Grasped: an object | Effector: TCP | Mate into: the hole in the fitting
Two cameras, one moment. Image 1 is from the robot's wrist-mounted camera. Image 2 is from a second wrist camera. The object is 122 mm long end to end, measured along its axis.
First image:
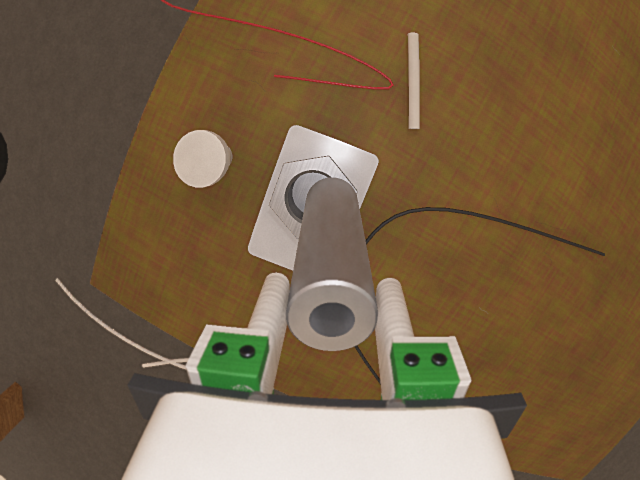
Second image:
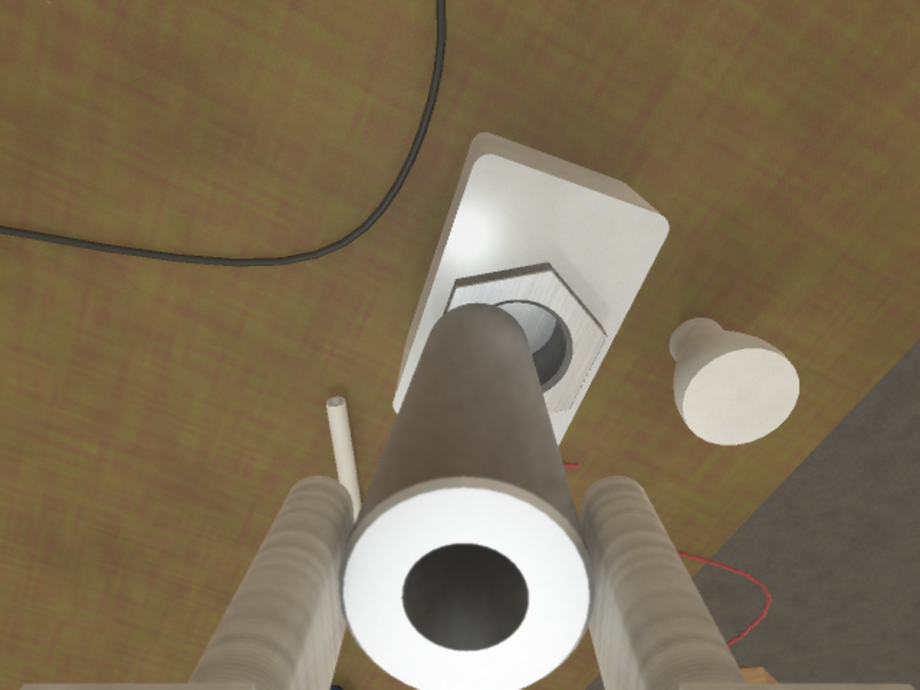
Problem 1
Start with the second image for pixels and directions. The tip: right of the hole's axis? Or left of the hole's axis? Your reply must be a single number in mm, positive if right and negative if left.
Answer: -13.2

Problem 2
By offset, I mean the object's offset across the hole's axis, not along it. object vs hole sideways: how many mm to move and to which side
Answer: 13.2 mm, right

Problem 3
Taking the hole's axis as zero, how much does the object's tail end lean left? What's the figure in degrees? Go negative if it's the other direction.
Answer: 0

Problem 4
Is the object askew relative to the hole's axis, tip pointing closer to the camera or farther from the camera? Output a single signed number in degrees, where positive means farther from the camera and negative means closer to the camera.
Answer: 13

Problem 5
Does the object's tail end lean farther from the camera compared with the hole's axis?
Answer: No

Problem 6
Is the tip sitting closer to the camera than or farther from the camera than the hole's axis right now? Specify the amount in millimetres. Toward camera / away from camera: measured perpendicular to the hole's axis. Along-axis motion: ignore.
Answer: 2.8 mm closer

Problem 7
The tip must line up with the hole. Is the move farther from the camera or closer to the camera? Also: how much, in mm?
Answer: 2.8 mm farther
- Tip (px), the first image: [331, 202]
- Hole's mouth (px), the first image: [312, 198]
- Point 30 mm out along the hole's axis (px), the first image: [309, 205]
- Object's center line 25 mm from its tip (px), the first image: [331, 216]
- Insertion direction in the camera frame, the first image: [0.05, -0.26, 0.96]
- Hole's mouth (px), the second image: [515, 352]
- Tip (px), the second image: [477, 354]
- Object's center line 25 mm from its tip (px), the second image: [476, 376]
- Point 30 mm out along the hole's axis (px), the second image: [523, 399]
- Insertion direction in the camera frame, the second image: [0.00, -0.46, 0.89]
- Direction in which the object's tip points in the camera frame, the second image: [0.03, -0.26, 0.97]
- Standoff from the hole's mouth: 4.0 mm
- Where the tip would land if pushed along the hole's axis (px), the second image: [477, 348]
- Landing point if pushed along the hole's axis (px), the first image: [331, 201]

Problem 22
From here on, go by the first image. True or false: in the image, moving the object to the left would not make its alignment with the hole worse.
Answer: True

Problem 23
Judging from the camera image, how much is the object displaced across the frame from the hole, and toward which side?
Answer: 13.3 mm toward the right
